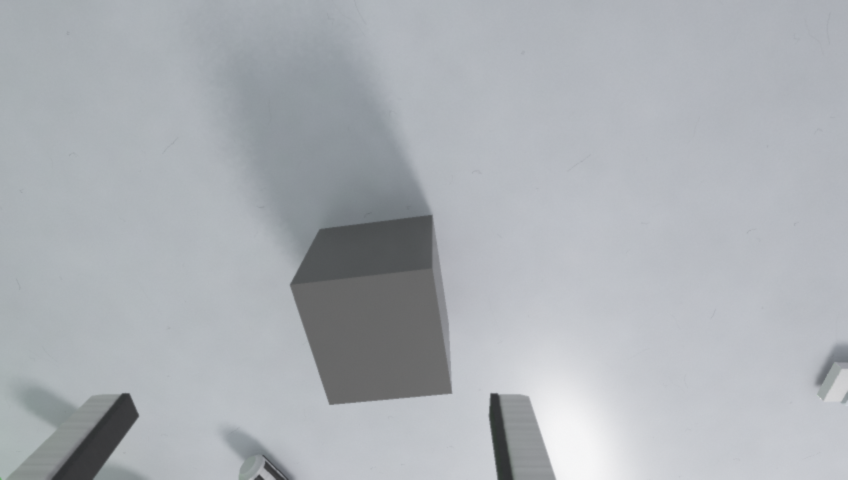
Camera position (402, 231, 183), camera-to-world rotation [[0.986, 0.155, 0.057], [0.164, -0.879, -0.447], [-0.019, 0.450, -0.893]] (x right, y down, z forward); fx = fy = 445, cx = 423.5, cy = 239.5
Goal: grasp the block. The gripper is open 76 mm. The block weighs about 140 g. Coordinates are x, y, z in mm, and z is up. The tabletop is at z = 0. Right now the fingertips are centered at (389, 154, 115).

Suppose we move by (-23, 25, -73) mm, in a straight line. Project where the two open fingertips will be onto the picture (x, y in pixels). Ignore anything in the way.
(185, 171) and (412, 168)

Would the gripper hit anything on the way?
No

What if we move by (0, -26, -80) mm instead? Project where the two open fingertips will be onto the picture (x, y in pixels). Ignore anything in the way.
(262, 295) and (451, 294)

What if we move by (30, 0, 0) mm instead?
(274, 421) and (624, 422)

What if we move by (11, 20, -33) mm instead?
(245, 256) and (535, 254)

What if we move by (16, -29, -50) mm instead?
(279, 356) and (498, 356)

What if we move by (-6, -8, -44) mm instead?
(203, 309) and (448, 308)

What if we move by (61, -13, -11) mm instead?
(410, 437) and (708, 437)

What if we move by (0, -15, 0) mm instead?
(144, 450) and (473, 452)

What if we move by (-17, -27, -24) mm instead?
(138, 398) and (401, 398)
